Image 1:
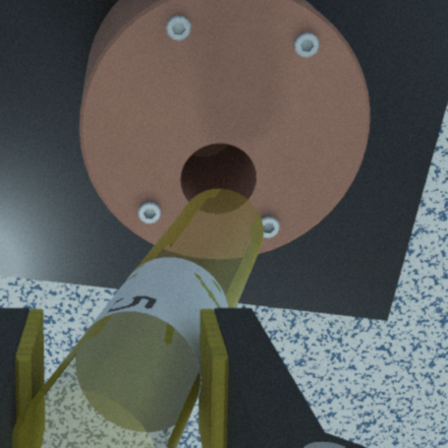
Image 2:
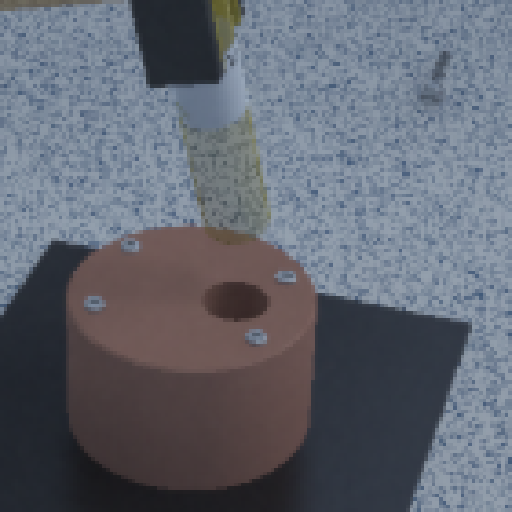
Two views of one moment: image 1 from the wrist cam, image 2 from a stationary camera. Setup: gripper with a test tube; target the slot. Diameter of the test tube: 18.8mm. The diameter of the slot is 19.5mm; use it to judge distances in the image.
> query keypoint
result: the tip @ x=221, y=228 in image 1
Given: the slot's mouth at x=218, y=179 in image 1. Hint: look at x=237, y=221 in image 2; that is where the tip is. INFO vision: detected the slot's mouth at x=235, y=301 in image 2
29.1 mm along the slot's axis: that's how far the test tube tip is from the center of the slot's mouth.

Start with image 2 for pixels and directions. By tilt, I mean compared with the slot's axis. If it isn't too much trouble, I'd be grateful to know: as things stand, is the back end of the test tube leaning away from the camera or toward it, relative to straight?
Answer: Toward

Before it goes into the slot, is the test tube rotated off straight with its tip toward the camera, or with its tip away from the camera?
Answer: It's rotated with its tip away from the camera.

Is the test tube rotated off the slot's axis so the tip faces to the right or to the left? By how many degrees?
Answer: 9° right

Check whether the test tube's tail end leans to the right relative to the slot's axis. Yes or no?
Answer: no

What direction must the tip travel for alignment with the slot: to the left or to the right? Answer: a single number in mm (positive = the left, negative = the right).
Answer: 0

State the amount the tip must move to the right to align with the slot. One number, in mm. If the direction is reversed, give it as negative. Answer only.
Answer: 0

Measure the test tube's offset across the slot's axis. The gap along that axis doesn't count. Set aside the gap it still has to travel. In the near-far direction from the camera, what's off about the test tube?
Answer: It's too near the camera.

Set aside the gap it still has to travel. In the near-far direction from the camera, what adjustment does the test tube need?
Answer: Move it farther from the camera.
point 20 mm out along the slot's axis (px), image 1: x=227, y=211
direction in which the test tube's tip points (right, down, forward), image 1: [0.28, -0.21, 0.93]
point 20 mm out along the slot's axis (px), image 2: x=237, y=243
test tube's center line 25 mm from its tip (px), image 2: x=224, y=161
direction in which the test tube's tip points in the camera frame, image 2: [0.18, 0.65, 0.74]
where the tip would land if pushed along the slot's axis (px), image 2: x=234, y=305
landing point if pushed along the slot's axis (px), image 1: x=209, y=179
